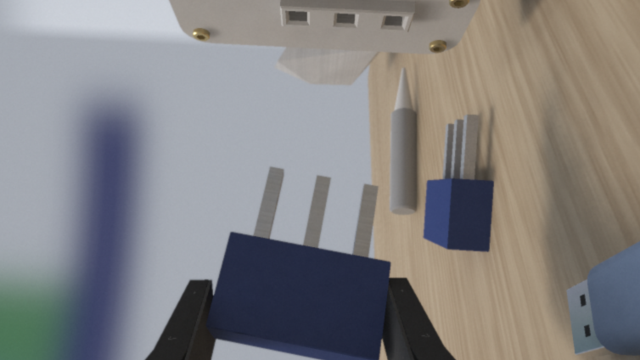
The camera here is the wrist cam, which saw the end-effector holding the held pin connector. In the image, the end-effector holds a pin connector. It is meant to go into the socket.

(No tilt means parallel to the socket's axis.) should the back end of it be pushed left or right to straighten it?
right
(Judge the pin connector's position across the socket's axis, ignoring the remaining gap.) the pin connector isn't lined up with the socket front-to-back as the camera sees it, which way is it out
back, away from the camera
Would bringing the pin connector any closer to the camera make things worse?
No
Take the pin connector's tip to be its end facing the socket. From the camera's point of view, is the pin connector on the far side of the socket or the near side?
The far side
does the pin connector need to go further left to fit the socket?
no
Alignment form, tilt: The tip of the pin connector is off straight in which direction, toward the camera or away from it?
The tip is off straight by 11.9° away from the camera.
